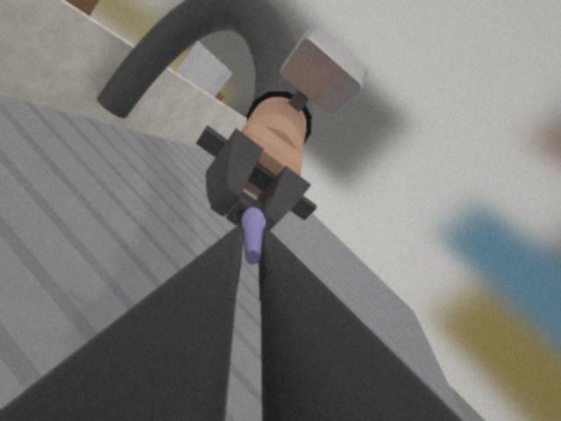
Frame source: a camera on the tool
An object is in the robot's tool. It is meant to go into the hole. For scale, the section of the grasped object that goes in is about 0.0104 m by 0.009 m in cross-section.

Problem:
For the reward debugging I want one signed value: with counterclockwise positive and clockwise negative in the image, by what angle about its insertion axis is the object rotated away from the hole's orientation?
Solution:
12°
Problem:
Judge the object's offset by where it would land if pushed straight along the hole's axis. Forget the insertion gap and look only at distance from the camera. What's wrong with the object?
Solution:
Too close to the camera.
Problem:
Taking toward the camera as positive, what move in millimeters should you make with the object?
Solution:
-6.1 mm
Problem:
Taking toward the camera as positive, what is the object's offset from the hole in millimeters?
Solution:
6.1 mm
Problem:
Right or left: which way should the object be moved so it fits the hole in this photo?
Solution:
left
